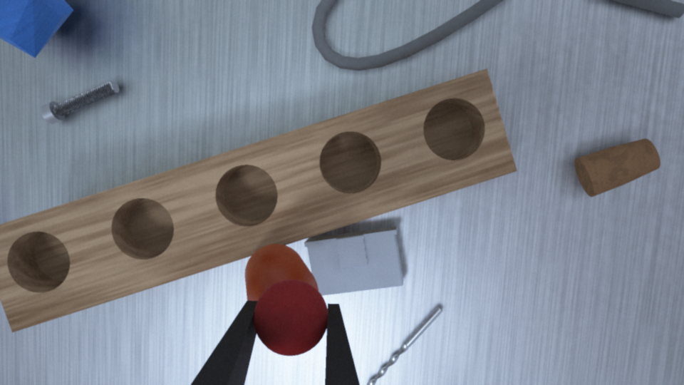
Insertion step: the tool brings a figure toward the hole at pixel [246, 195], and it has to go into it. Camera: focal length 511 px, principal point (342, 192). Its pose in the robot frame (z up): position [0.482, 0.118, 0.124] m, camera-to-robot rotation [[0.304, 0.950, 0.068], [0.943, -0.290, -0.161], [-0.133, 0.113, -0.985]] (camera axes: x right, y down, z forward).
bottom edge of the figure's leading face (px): (275, 301)
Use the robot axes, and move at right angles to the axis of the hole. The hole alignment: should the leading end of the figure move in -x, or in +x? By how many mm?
31 mm -x
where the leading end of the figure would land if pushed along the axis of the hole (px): (276, 271)
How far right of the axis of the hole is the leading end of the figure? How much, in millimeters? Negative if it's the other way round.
11
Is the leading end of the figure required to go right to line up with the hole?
no
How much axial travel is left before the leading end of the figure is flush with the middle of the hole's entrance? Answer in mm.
Can't tell exactly when looking along the axis: probably 0 to 15 mm. A look from the side would settle it.
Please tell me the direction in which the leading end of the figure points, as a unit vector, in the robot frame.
[-0.06, -0.33, -0.94]
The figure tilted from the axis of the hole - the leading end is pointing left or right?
left
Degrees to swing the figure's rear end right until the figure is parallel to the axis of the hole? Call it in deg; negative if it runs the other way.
-11
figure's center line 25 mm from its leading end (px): (281, 290)
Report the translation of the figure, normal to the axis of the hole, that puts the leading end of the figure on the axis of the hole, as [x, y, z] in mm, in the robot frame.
[-31.1, -1.7, 0.3]
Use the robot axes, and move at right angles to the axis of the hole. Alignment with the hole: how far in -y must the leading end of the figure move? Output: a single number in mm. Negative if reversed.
2
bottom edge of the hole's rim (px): (246, 226)
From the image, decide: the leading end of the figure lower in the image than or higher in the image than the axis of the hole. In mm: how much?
29 mm lower
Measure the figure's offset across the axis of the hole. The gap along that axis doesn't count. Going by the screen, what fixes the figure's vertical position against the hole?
Bring it higher
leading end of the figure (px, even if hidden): (275, 273)
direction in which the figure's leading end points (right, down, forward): [-0.21, -0.07, 0.98]
